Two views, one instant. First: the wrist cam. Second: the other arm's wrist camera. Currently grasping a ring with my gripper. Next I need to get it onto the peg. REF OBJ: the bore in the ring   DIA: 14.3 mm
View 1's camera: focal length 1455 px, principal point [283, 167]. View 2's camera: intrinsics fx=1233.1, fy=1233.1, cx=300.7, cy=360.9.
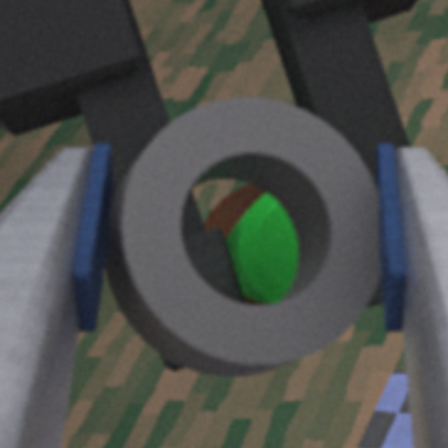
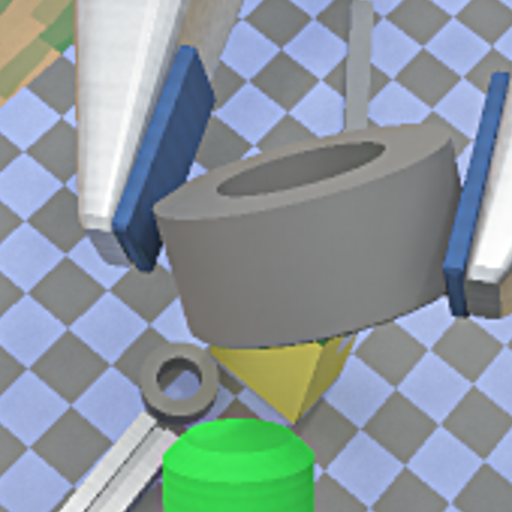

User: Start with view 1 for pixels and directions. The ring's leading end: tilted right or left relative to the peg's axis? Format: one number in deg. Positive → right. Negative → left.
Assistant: -12
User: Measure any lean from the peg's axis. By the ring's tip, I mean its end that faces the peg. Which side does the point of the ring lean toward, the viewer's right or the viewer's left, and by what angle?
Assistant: The viewer's left, 12°
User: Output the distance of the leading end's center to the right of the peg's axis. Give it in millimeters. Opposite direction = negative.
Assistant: -8.3
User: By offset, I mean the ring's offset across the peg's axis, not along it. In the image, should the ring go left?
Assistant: No
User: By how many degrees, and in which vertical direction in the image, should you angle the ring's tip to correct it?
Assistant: 9° up
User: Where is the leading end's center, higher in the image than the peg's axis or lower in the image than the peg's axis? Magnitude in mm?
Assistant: lower, 0.9 mm
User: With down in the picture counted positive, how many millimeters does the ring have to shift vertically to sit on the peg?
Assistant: -0.9 mm
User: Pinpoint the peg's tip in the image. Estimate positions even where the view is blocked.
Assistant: [301, 245]
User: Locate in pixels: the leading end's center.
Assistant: [228, 249]
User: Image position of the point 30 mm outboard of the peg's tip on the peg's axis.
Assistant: [329, 234]
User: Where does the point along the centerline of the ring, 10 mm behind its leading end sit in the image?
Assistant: [254, 229]
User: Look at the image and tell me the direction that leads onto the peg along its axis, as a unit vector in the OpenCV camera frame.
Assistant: [-0.07, 0.08, 0.99]
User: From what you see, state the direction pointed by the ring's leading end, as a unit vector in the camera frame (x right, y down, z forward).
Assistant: [-0.27, 0.24, 0.93]
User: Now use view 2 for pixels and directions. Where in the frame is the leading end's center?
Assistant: [331, 291]
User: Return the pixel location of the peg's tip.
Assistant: [238, 435]
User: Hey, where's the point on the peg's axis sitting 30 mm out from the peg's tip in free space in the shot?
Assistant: [233, 91]
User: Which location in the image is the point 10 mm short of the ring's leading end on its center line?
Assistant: [302, 178]
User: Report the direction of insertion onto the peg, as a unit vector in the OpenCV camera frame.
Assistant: [0.00, 0.97, 0.26]
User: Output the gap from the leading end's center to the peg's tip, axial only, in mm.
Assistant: 13.5 mm
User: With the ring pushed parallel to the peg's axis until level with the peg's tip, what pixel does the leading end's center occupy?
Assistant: [330, 441]
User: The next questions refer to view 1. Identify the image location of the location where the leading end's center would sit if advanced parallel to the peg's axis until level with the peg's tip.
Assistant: [224, 253]
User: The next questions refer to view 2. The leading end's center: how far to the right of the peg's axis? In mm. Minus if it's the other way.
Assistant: 8.1
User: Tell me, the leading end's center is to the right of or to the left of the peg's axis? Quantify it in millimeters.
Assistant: right, 8.1 mm
